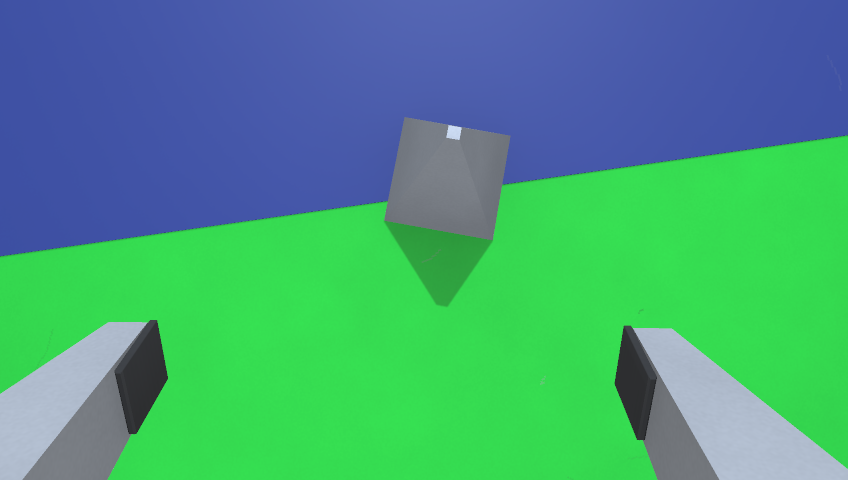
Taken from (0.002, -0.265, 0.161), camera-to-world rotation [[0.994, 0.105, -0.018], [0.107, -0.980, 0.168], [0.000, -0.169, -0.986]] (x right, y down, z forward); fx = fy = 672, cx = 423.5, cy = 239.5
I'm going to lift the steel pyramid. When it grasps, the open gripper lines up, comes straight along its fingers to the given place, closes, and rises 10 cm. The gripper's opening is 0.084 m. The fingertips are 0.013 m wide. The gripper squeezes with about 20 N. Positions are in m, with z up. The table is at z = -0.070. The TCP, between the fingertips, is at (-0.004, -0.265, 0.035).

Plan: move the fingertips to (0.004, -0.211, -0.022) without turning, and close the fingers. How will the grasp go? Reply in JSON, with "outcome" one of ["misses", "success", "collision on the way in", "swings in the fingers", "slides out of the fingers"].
{"outcome": "misses"}

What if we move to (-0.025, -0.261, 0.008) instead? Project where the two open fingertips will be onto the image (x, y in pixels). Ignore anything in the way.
(120, 322) and (491, 326)

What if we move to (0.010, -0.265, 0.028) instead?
(249, 357) and (680, 362)
